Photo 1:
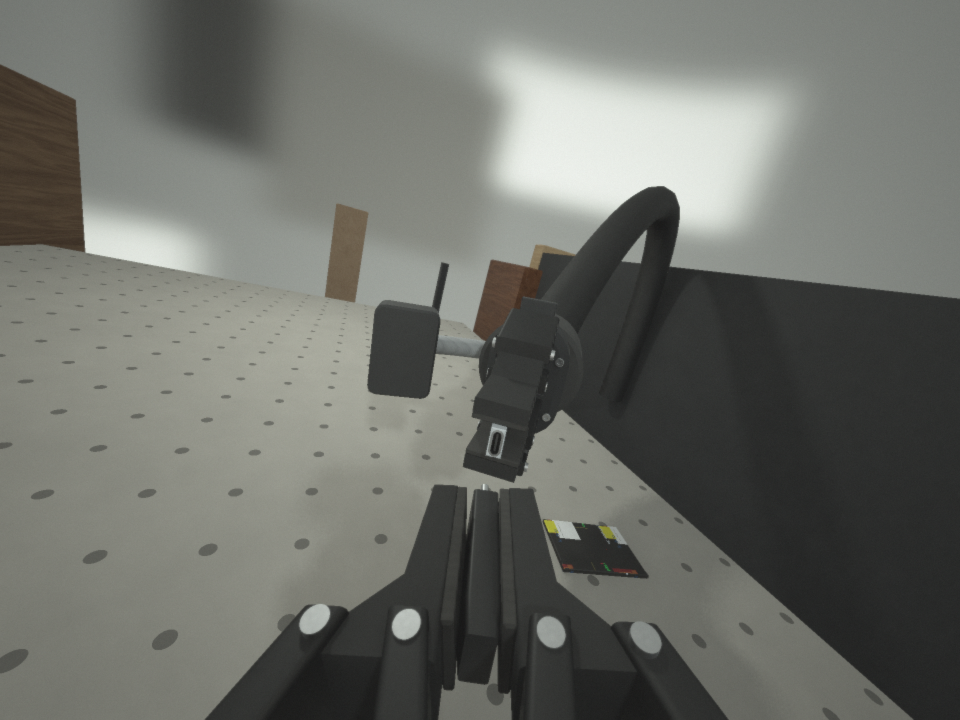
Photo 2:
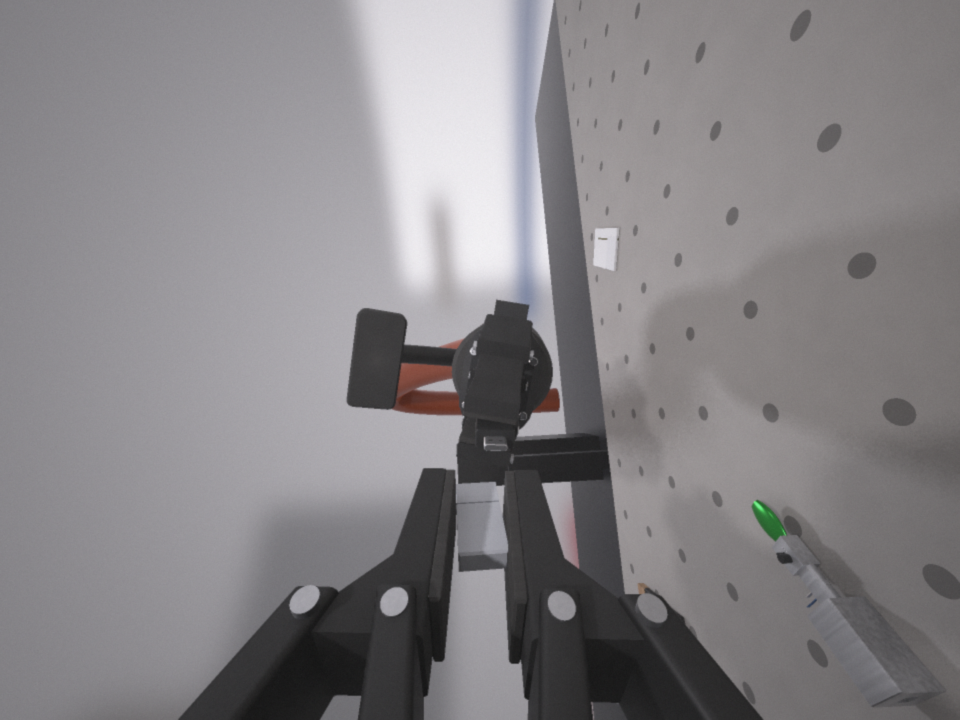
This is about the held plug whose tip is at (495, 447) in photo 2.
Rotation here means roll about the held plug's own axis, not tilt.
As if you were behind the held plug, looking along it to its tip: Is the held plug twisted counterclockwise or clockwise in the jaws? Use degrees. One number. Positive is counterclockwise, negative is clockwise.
-7

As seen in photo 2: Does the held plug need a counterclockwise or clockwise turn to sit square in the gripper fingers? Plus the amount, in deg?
7° clockwise

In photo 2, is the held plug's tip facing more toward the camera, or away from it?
Toward

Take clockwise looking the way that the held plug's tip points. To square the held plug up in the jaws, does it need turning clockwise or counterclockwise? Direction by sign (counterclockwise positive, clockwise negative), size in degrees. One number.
7

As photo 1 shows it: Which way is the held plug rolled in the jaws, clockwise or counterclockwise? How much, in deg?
7° clockwise
